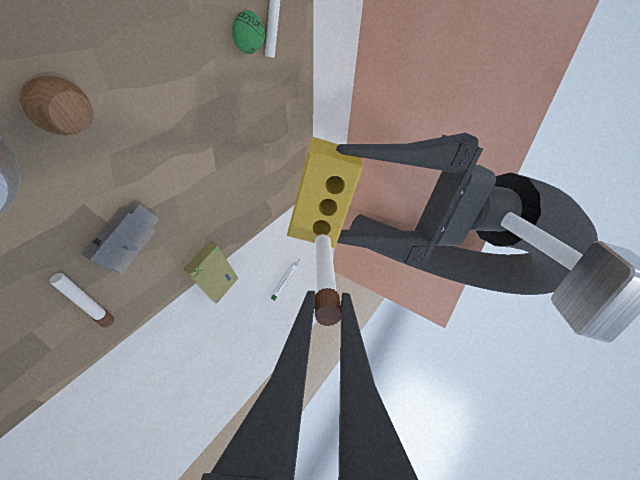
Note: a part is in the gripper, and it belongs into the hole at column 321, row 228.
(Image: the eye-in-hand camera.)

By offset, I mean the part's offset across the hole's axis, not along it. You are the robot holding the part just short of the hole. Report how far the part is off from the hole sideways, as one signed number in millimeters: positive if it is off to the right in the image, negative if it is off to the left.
+1.4 mm
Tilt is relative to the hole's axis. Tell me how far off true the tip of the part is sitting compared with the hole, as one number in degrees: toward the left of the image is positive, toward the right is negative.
4°
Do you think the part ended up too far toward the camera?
No
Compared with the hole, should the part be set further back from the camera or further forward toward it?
Further forward
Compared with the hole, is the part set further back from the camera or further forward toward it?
Further back
